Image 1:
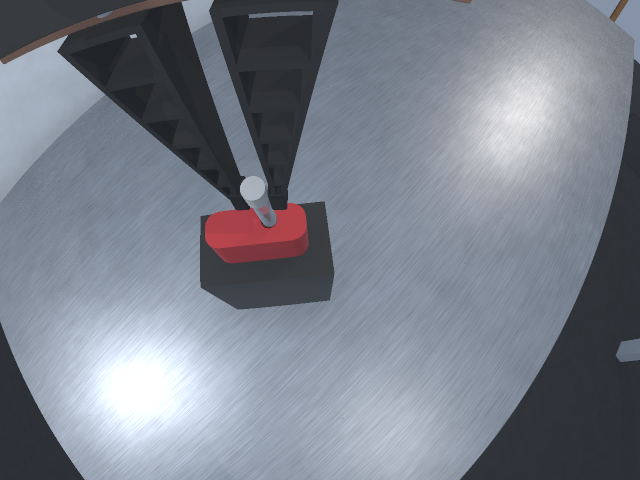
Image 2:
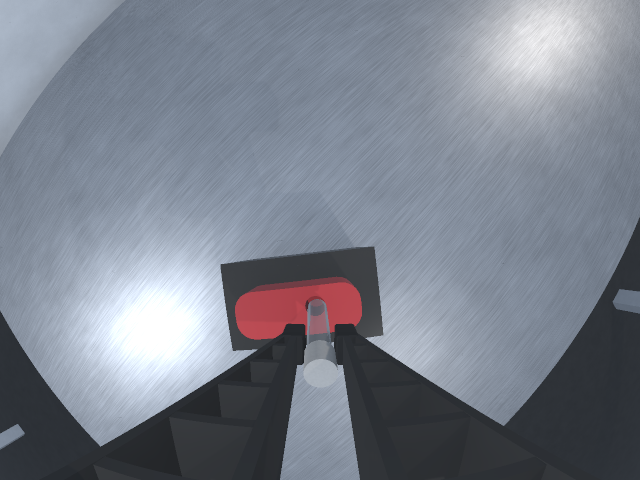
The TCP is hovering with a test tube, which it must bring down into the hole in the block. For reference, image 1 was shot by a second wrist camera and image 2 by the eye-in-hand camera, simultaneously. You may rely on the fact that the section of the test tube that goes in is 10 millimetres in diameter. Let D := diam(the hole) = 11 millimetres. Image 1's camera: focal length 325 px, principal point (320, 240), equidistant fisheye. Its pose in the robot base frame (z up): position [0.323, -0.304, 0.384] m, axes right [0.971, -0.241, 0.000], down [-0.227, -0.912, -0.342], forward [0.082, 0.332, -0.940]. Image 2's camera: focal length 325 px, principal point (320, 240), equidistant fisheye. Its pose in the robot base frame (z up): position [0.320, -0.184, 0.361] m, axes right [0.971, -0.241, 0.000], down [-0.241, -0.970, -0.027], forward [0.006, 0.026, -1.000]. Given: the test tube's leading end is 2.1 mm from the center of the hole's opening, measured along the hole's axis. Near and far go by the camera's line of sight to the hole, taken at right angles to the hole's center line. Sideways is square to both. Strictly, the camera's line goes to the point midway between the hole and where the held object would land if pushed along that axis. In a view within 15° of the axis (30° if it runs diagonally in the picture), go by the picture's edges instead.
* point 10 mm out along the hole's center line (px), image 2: (315, 309)
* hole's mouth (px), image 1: (268, 220)
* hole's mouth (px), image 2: (315, 306)
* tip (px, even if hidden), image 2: (317, 307)
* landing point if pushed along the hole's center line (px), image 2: (317, 306)

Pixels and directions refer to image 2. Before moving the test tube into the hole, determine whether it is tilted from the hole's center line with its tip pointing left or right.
left

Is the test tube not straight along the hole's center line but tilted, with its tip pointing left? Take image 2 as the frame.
yes
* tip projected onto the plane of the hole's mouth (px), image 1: (270, 220)
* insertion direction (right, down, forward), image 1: [0.00, 0.34, 0.94]

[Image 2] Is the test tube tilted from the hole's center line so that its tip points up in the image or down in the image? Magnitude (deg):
up, 11 degrees
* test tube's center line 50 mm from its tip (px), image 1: (257, 197)
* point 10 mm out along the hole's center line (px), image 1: (266, 214)
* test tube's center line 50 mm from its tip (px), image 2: (319, 352)
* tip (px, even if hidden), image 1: (269, 219)
